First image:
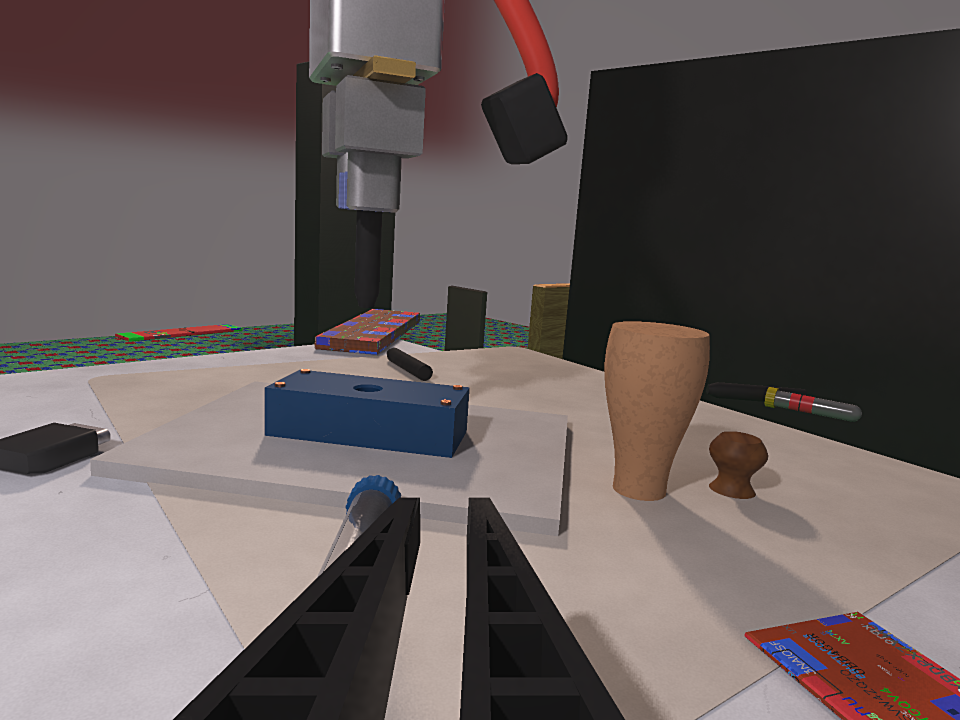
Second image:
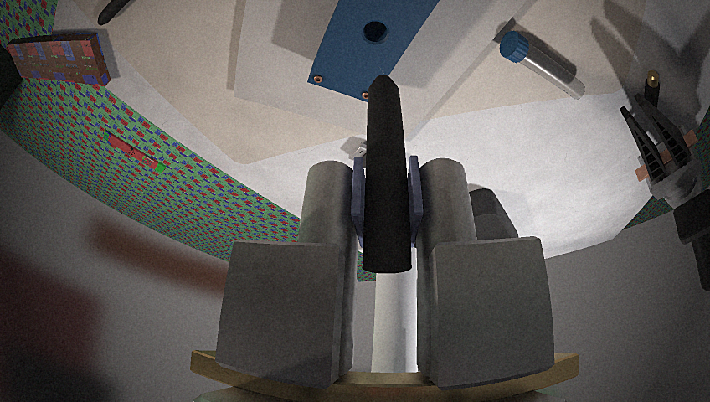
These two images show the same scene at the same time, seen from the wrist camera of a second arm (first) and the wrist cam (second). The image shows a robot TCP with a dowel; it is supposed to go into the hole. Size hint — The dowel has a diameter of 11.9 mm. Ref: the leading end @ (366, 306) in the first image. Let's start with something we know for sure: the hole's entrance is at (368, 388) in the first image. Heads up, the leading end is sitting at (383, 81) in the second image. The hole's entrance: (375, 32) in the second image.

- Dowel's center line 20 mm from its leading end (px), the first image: (367, 265)
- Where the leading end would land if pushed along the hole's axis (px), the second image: (380, 36)
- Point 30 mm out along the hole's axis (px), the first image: (370, 329)
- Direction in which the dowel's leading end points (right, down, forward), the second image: [0.04, -0.86, 0.52]
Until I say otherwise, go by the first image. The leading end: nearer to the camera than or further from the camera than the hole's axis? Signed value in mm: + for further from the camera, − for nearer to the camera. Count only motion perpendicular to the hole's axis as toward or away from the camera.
-3.0
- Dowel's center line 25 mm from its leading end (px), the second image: (384, 125)
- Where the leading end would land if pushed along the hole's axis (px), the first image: (363, 389)
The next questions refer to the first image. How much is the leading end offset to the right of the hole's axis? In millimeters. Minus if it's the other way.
-2.1
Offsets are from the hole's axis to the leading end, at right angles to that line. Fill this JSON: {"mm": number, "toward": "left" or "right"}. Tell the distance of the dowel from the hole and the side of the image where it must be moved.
{"mm": 2.1, "toward": "right"}
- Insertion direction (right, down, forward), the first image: [-0.07, 0.97, 0.22]
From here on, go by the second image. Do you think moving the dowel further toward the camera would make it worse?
No
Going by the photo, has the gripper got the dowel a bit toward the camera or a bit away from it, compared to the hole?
A bit away from the camera, 2.6 mm.
